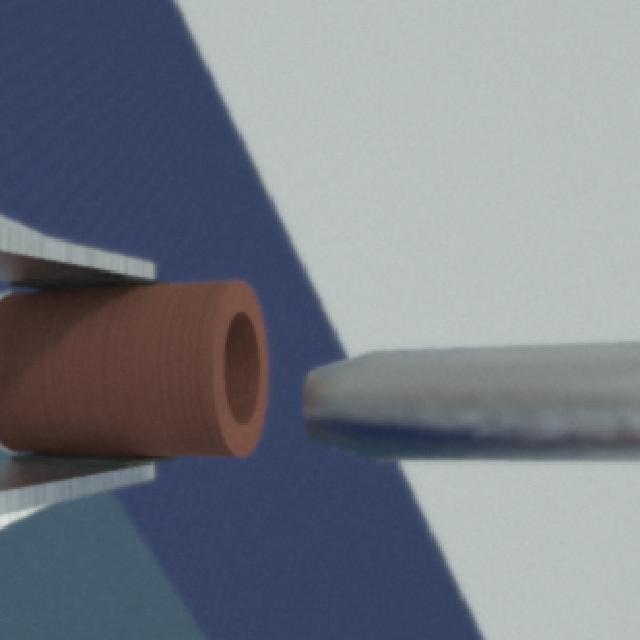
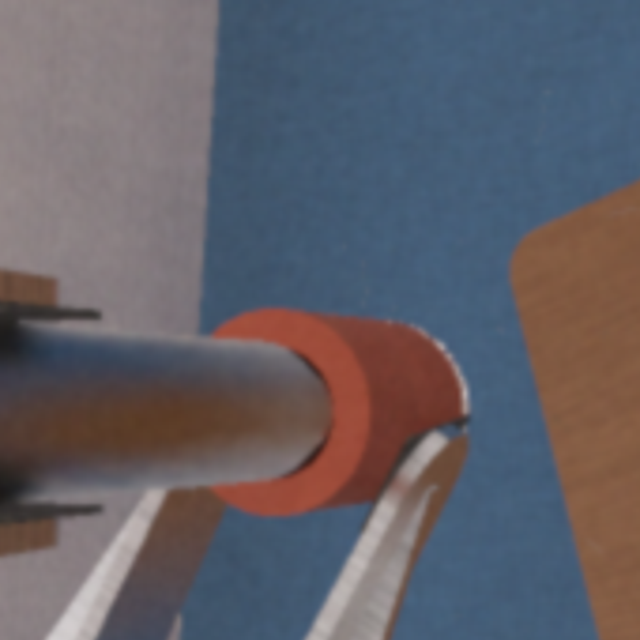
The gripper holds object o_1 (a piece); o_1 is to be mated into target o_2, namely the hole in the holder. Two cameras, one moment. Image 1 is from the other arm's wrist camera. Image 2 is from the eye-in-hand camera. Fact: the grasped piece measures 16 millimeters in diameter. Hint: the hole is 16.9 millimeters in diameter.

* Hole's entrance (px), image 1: [242, 368]
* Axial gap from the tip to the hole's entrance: 9.5 mm
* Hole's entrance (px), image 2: [271, 412]
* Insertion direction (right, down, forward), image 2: [0.49, -0.01, 0.87]
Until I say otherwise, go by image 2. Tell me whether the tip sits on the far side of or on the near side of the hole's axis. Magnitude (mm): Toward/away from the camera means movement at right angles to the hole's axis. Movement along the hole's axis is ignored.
6.8 mm to the near side
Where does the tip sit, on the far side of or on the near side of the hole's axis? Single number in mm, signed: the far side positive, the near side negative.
-6.8
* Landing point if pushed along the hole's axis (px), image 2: [322, 410]
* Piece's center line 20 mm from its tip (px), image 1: [451, 404]
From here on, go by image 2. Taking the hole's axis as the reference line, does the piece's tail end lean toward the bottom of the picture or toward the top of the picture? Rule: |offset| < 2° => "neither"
neither
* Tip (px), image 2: [291, 410]
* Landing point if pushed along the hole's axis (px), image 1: [251, 406]
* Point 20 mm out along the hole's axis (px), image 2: [201, 414]
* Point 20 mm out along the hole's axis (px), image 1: [378, 366]
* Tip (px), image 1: [312, 406]
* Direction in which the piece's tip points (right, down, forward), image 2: [0.50, 0.00, 0.87]
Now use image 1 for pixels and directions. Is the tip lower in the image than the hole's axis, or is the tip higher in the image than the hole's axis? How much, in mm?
5.7 mm lower
